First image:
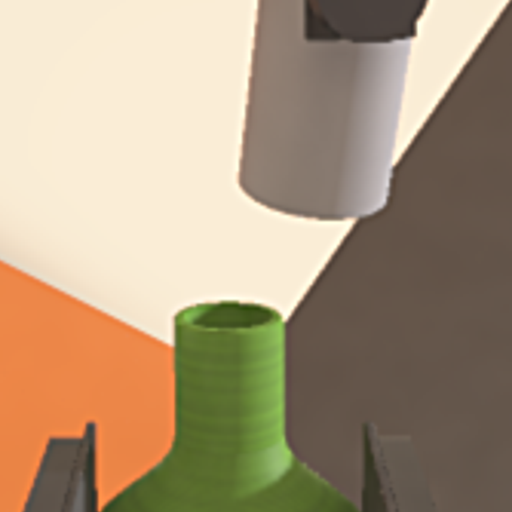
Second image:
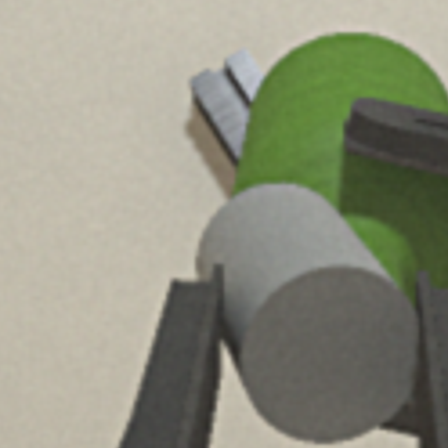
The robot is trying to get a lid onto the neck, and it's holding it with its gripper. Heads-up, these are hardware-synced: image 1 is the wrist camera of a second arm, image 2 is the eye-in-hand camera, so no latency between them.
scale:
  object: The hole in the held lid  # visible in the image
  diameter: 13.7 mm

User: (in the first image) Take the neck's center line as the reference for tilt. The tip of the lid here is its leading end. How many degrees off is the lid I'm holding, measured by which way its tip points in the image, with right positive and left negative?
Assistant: -6.4°
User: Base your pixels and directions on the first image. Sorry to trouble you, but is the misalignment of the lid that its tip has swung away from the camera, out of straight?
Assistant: Yes
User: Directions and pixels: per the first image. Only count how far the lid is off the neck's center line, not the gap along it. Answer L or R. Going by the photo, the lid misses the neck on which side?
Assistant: R
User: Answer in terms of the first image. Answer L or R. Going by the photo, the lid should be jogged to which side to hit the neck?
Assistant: L
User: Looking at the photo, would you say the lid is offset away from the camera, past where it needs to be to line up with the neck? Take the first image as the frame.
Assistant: Yes
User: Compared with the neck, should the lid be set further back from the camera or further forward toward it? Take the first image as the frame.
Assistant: Further forward
